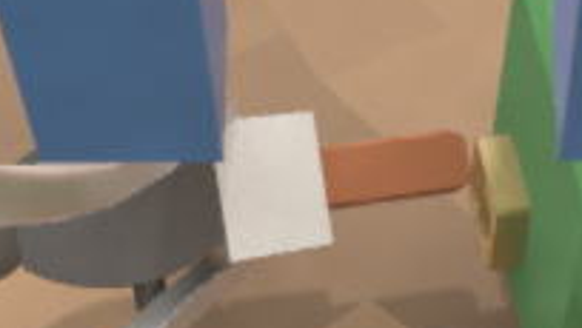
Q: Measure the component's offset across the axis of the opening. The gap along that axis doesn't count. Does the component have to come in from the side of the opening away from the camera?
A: Yes
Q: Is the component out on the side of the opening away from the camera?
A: Yes
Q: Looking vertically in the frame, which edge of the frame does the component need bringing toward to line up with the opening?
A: The bottom edge
